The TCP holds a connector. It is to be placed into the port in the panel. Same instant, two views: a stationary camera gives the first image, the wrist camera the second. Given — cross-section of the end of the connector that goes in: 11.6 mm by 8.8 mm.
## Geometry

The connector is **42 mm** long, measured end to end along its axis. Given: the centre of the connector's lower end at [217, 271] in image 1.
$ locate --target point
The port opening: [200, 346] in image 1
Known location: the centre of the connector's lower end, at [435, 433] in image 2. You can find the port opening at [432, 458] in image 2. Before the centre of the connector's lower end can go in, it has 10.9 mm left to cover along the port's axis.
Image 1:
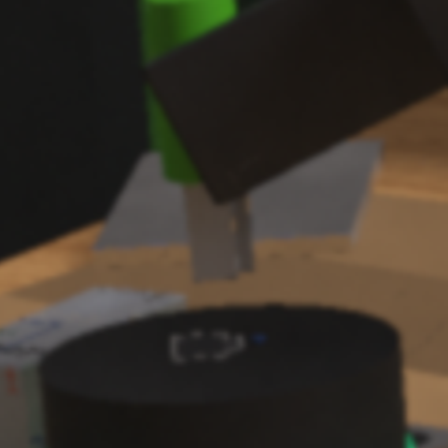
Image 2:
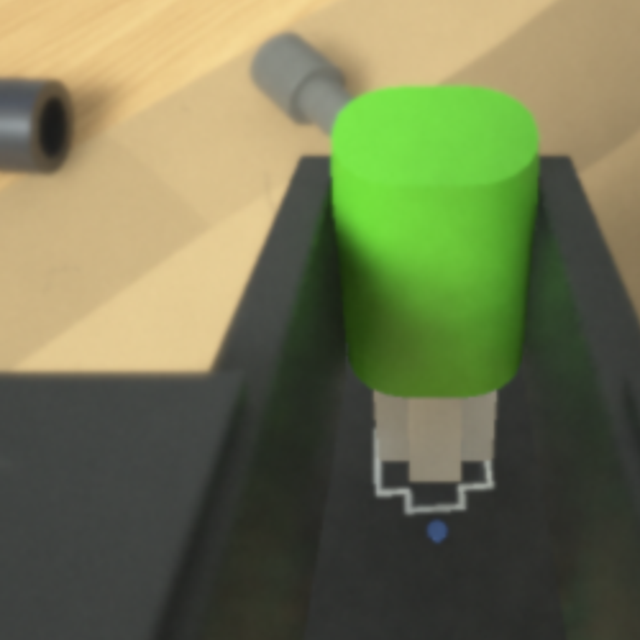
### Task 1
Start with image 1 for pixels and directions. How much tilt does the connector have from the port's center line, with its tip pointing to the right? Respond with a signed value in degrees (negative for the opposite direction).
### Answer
1
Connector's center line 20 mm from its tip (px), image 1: [203, 137]
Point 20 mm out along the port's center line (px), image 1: [188, 213]
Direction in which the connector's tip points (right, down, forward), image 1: [0.13, 0.95, 0.27]
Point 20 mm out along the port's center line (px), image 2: [430, 353]
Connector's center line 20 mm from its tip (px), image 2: [435, 310]
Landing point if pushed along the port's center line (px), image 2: [435, 486]
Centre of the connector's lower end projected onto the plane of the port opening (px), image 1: [223, 343]

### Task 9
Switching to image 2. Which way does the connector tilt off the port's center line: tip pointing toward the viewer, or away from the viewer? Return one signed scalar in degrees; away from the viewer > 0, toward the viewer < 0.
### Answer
-1
